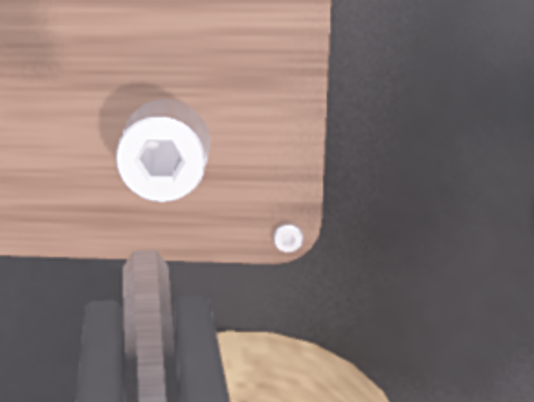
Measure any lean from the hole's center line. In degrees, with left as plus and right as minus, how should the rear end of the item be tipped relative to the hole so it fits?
+11°
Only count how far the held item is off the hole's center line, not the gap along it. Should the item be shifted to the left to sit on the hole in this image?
Yes
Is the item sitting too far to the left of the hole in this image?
No
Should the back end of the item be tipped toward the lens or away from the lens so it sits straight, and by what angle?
Toward the lens, 4°
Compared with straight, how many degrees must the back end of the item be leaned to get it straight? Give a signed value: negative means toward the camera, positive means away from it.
-4°
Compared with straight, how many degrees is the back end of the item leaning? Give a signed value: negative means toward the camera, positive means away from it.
+4°
